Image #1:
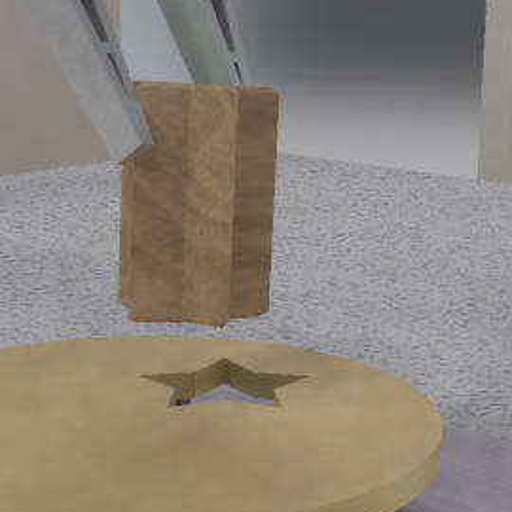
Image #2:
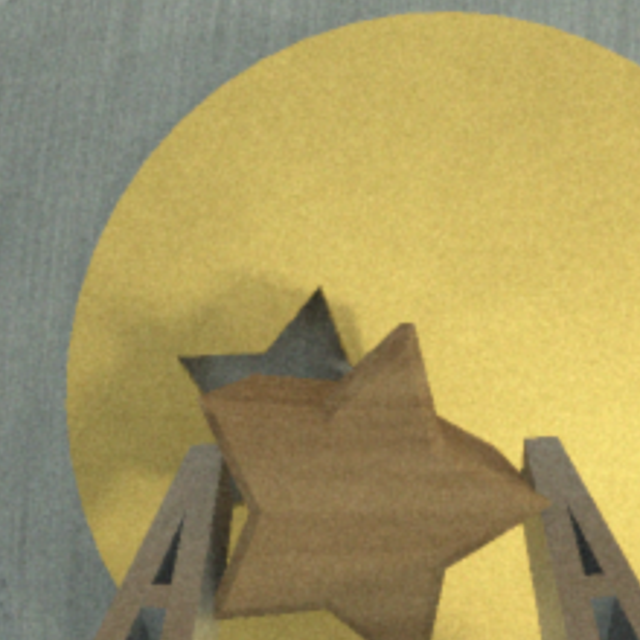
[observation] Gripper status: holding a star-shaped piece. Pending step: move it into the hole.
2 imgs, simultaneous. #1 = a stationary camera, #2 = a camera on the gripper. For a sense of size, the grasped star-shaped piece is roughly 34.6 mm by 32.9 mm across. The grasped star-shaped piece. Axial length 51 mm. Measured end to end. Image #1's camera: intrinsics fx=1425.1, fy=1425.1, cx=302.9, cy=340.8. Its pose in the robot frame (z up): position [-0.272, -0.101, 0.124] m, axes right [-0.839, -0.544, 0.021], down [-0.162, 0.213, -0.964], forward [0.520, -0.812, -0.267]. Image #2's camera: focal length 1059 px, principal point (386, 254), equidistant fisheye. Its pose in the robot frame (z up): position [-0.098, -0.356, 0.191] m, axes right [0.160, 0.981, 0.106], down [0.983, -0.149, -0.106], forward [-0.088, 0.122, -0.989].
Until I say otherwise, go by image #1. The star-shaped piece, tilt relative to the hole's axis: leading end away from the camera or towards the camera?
Towards
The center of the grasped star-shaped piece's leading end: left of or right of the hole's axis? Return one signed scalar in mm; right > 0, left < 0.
-8
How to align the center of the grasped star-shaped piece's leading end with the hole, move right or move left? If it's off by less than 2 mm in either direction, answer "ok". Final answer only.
Right
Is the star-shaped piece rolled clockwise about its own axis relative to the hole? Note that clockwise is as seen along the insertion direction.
Yes
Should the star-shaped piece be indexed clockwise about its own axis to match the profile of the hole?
No
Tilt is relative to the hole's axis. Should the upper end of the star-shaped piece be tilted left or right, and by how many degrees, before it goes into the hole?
Left, 2.2 degrees
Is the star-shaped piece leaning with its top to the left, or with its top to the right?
Top to the right
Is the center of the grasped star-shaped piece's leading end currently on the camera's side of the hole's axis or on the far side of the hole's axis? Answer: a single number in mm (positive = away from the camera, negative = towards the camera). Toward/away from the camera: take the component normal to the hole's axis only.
-4
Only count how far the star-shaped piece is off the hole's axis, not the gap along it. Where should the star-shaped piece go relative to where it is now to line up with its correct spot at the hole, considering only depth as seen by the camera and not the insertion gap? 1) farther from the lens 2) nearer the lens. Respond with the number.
1
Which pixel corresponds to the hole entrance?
(224, 384)
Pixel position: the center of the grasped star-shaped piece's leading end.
(188, 316)
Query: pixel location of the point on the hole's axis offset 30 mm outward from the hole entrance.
(225, 255)
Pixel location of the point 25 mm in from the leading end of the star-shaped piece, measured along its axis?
(193, 203)
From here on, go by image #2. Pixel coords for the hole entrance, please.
(299, 419)
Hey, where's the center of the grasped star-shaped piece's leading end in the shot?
(362, 448)
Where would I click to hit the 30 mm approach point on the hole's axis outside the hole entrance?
(304, 431)
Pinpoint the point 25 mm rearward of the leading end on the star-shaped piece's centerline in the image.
(360, 473)
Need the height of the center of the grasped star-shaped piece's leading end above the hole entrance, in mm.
17
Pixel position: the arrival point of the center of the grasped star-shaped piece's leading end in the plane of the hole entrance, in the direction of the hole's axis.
(353, 439)
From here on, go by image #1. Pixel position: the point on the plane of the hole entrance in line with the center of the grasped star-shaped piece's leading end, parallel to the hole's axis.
(188, 388)
